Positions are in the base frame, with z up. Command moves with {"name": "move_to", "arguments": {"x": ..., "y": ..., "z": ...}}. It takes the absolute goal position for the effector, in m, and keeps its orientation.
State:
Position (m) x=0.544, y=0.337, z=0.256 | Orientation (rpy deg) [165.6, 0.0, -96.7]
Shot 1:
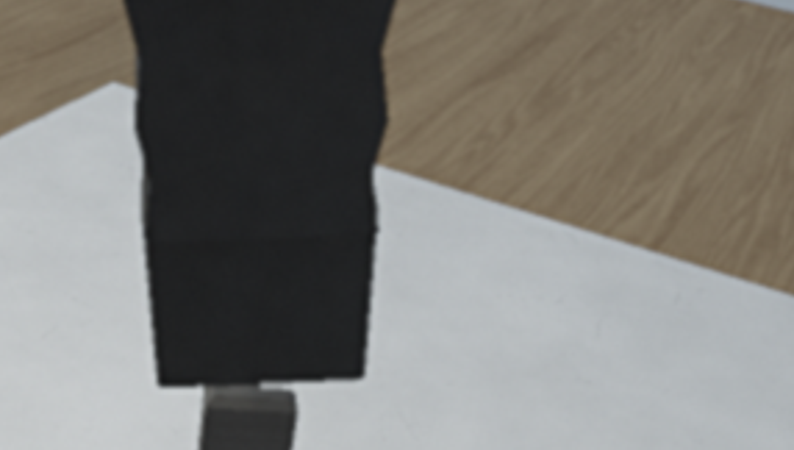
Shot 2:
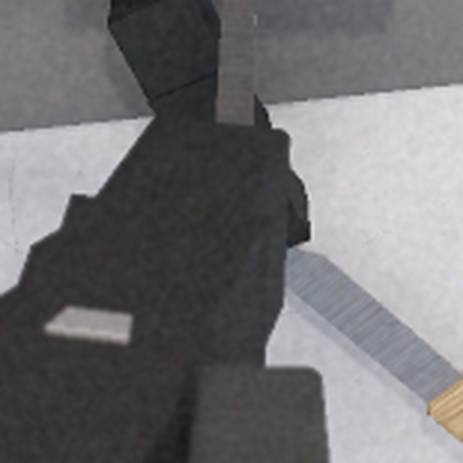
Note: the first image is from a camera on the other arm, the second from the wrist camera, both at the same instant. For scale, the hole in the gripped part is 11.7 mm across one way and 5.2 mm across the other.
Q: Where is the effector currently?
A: x=0.544, y=0.337, z=0.256
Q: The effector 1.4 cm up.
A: {"name": "move_to", "arguments": {"x": 0.544, "y": 0.337, "z": 0.270}}
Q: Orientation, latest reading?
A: [165.6, 0.0, -96.7]
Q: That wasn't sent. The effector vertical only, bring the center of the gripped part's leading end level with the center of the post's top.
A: {"name": "move_to", "arguments": {"x": 0.544, "y": 0.337, "z": 0.248}}
